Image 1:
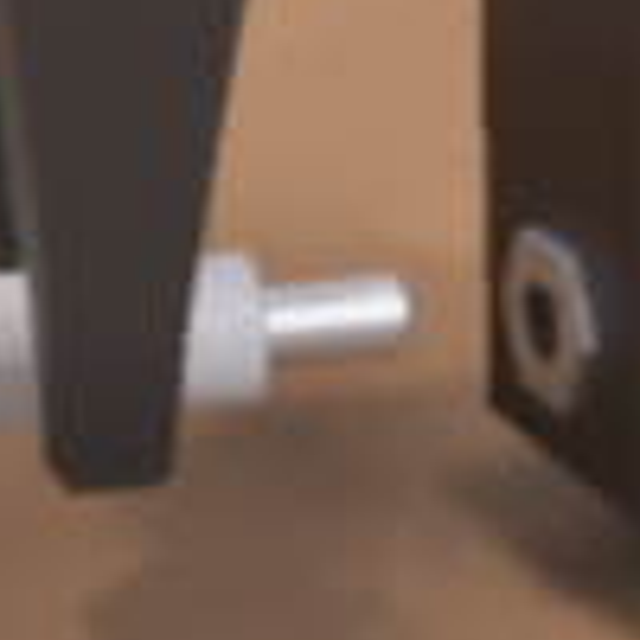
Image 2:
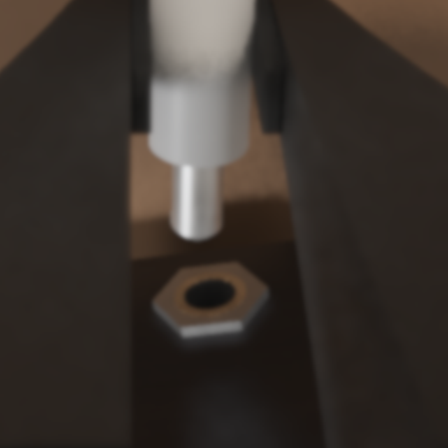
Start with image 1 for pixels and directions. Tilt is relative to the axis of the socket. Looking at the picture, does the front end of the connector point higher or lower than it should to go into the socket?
lower

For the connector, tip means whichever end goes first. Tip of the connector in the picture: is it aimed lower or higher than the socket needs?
lower

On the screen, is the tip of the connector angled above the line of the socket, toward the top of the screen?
No

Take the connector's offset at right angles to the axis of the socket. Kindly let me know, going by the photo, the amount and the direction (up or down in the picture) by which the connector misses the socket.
Up, 2 mm

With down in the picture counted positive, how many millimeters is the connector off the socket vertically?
-2 mm

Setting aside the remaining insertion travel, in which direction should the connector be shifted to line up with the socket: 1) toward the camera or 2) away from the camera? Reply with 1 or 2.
2

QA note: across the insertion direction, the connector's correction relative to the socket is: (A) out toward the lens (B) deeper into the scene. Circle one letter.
B

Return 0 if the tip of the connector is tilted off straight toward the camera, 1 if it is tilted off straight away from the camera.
0

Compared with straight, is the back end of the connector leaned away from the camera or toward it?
Away from the camera

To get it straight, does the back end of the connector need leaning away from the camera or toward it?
Toward the camera
